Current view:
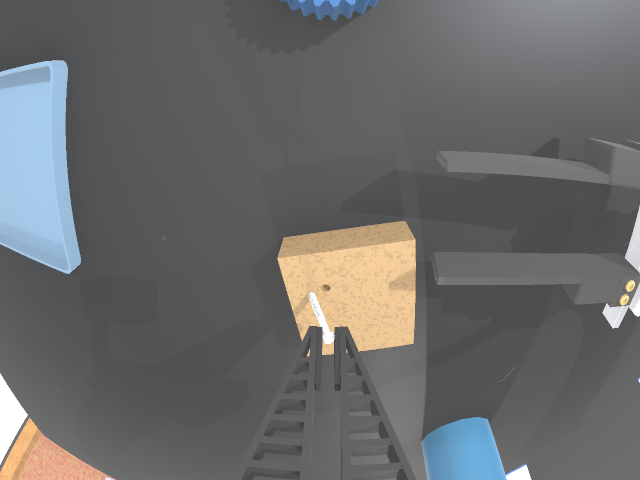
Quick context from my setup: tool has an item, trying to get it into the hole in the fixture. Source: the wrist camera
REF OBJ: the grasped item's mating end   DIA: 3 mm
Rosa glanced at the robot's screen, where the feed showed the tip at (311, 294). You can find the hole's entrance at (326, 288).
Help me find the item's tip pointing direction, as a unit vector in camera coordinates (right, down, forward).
[-0.29, -0.56, 0.77]

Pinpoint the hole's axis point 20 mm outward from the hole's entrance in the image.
(325, 318)

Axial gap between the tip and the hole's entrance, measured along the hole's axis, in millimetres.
0.6 mm

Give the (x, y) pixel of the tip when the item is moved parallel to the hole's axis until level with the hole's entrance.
(311, 293)

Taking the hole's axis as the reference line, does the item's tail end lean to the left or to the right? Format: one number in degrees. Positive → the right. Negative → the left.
19

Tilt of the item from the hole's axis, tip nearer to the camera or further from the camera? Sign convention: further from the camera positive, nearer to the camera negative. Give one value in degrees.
-7

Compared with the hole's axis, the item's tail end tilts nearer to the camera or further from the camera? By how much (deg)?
Further, 7°

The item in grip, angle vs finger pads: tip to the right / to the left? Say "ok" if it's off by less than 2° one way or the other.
Left

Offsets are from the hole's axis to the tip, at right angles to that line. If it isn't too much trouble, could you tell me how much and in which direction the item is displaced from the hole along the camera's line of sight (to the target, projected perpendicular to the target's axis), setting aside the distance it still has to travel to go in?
3.6 mm away from the camera

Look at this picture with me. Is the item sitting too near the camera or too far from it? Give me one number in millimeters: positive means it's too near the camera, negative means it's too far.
-3.6 mm
